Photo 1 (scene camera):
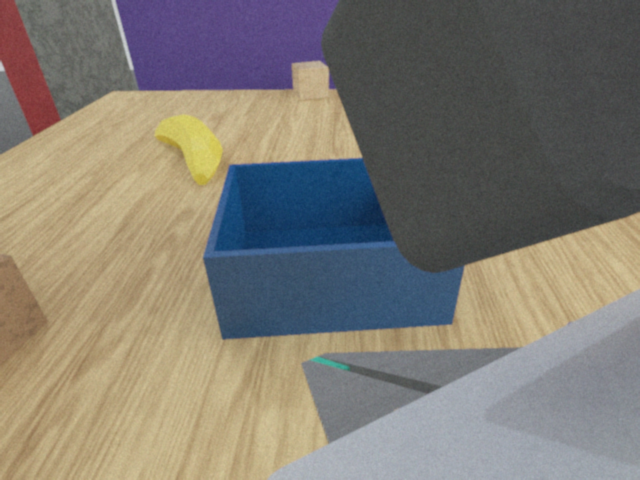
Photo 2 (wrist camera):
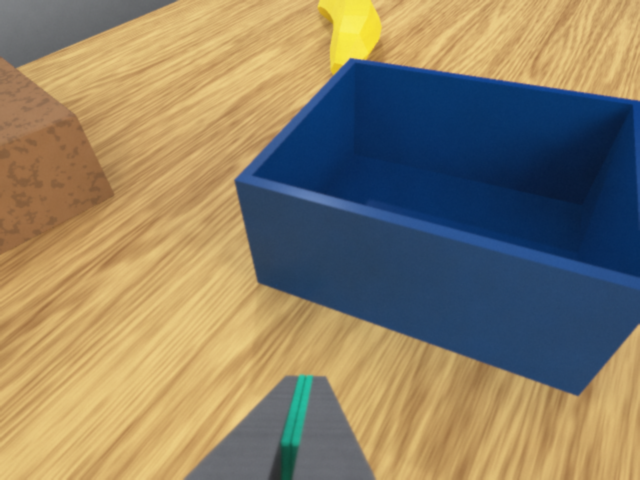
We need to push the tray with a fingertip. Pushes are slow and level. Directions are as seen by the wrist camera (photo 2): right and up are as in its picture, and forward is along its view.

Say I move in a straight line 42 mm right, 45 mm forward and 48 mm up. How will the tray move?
It slides along with almost no turn.

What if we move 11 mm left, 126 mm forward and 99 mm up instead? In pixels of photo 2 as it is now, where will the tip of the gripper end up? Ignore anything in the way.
(293, 130)
